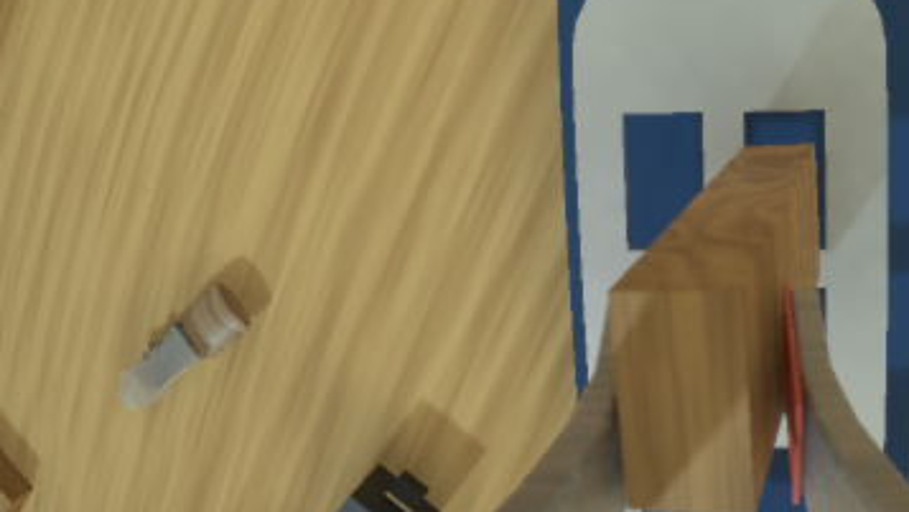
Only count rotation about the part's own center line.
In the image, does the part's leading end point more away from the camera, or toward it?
away

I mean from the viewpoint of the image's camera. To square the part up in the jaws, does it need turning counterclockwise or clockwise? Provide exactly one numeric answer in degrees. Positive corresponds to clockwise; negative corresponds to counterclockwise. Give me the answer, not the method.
2
